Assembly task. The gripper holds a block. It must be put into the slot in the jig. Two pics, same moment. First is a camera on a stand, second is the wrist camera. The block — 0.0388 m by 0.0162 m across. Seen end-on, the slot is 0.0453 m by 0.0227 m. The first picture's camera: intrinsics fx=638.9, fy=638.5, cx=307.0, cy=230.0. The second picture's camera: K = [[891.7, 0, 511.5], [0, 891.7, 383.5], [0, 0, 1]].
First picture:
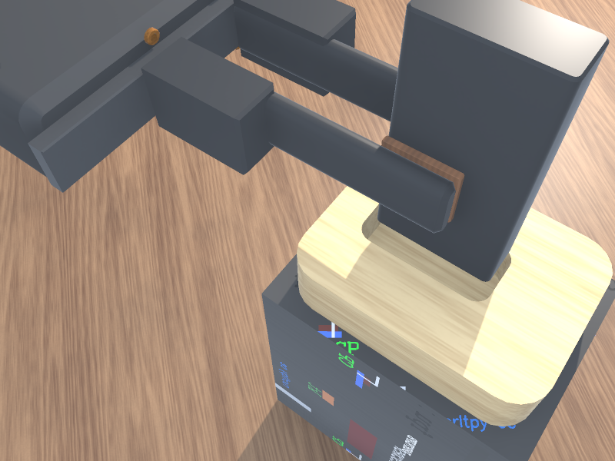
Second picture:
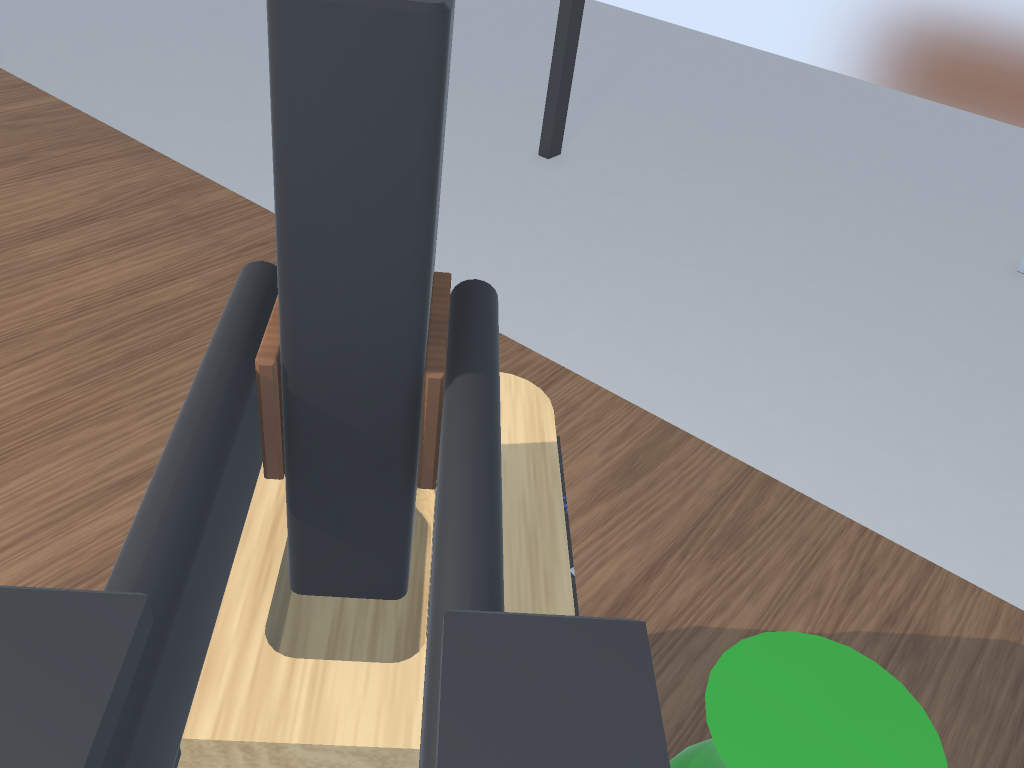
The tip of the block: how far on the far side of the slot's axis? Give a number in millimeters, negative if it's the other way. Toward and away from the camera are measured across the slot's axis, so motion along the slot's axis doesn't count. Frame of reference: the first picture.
-0.4
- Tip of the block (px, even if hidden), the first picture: (442, 233)
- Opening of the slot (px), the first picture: (435, 243)
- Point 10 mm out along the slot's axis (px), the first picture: (440, 225)
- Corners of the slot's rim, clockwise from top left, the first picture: (393, 186), (517, 254), (482, 307), (355, 232)
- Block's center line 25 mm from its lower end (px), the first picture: (457, 182)
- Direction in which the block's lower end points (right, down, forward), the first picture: [0.01, 0.56, 0.83]
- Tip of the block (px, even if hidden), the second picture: (362, 502)
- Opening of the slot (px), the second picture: (360, 540)
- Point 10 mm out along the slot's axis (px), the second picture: (362, 494)
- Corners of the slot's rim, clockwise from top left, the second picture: (310, 443), (438, 452), (425, 665), (258, 656)
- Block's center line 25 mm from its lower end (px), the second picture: (366, 371)
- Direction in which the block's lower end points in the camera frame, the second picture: [-0.12, 0.80, 0.58]
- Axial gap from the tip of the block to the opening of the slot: 6.9 mm
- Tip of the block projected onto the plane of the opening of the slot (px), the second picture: (361, 534)
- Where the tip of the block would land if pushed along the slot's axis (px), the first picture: (438, 245)
